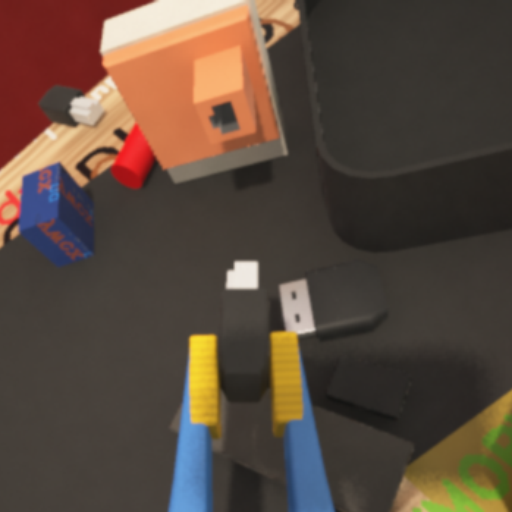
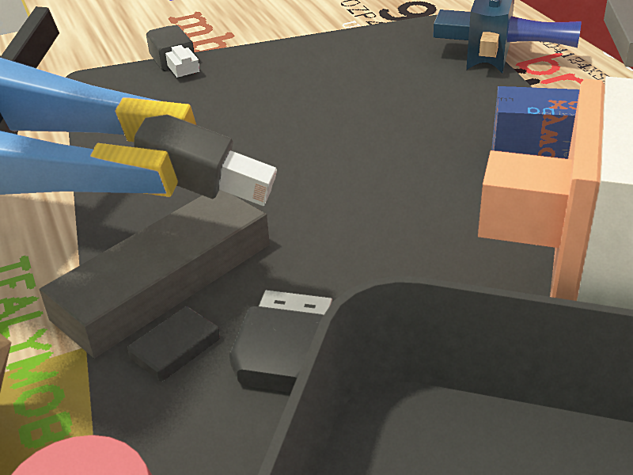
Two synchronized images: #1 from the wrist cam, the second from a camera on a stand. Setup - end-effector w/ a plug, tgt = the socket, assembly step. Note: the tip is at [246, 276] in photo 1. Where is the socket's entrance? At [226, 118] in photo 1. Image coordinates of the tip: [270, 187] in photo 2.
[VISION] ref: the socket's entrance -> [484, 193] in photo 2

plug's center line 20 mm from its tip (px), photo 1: [245, 323]
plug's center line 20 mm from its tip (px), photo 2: [208, 164]
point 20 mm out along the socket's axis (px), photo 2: [414, 184]
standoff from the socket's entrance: 63.2 mm
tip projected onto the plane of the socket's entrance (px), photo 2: [481, 215]
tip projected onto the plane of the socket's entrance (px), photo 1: [239, 127]

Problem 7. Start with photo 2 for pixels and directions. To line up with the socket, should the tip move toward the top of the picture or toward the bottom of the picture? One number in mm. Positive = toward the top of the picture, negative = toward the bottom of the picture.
6.1

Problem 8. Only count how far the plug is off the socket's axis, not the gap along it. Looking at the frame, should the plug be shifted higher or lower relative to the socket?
Higher

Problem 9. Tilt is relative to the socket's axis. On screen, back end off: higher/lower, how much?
Higher, 13.3°

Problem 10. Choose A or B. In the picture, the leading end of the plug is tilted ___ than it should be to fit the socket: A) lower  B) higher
A

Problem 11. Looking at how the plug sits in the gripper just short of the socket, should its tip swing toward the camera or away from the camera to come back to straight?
Its tip should swing 11.4° toward the camera.

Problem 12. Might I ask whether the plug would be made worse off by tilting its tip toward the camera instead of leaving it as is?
No

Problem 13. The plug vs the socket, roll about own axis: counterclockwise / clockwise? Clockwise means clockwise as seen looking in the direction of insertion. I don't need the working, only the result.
clockwise
